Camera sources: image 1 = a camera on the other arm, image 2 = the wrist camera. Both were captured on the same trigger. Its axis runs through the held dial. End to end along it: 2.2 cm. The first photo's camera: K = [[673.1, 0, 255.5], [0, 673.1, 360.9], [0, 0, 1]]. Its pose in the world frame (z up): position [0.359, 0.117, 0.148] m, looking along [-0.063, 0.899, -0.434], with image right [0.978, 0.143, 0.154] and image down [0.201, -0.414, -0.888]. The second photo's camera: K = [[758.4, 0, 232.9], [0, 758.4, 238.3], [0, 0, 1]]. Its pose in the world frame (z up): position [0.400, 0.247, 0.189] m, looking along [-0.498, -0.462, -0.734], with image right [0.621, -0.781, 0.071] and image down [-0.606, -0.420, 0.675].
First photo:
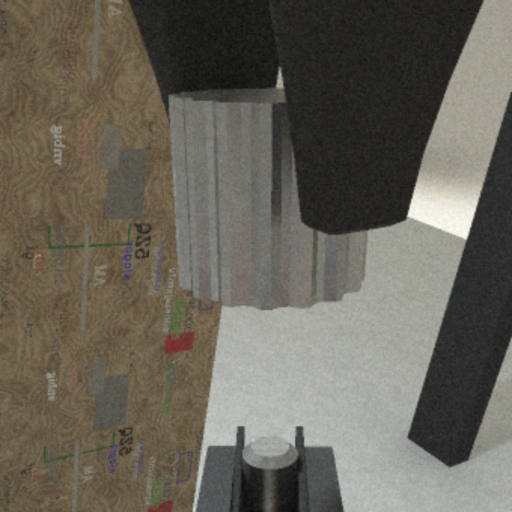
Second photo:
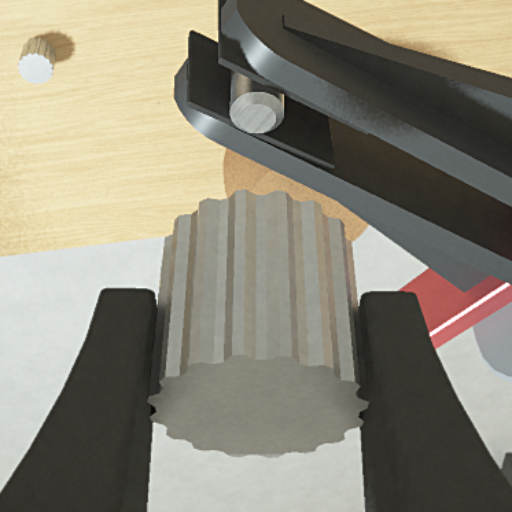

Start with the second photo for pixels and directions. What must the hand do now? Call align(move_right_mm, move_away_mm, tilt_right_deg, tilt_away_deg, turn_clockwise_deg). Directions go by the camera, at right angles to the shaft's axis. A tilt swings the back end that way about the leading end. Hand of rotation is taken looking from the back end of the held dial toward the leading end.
align(0.0, 0.0, 0, 0, 0)
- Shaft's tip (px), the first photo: (270, 446)
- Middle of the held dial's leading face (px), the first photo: (270, 276)
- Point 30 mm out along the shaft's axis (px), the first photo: (271, 242)
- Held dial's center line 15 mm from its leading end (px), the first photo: (271, 155)
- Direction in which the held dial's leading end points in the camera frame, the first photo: [0.00, 0.90, 0.43]
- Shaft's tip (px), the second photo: (257, 118)
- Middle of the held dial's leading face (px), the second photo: (257, 253)
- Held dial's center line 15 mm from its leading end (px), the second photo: (257, 357)
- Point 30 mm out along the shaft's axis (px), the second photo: (257, 282)
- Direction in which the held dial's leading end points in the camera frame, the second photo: [0.02, -0.77, 0.64]
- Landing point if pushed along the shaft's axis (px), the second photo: (257, 118)
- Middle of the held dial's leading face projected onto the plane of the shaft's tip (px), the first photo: (270, 446)
